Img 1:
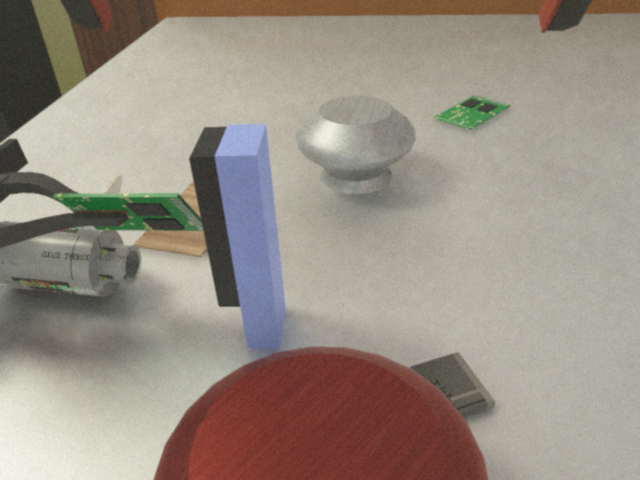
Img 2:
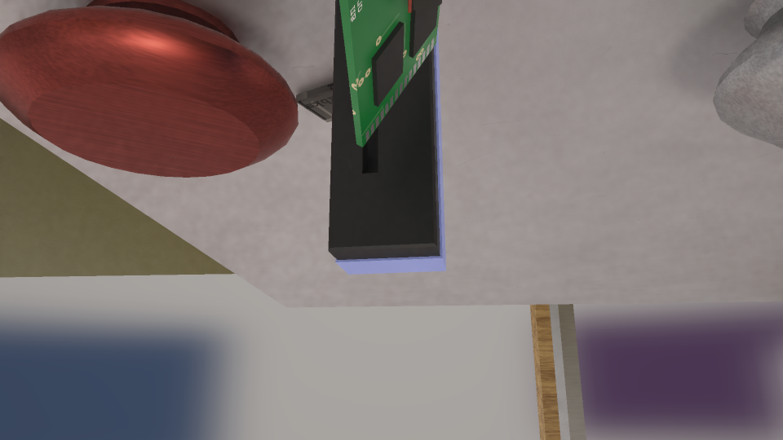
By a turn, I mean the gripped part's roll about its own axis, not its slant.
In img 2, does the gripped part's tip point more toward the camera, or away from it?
Away
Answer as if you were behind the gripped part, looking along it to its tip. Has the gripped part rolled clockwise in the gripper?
Yes
